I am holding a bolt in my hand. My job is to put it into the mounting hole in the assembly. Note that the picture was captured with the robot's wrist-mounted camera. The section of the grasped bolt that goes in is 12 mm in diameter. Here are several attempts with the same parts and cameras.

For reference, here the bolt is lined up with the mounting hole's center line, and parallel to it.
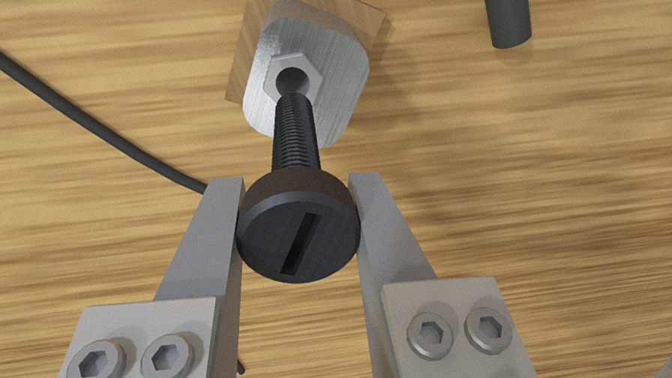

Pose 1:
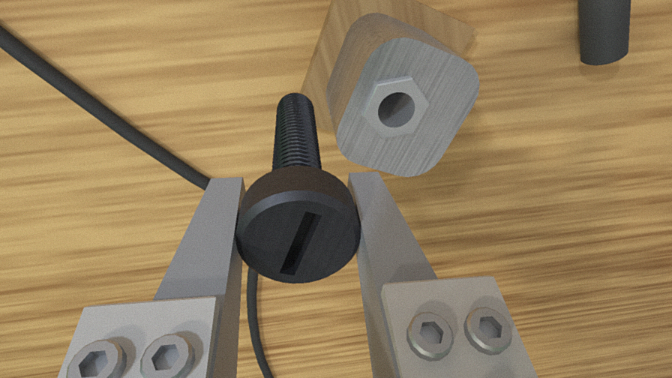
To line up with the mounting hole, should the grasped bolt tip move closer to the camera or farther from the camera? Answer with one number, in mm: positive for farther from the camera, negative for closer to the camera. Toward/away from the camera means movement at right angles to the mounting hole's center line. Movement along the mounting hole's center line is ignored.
13

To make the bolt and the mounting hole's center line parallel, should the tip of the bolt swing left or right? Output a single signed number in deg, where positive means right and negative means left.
-0.3

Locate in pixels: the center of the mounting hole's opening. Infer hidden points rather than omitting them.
(396, 110)

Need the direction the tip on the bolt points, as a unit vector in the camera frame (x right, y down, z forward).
[-0.11, -0.56, 0.82]
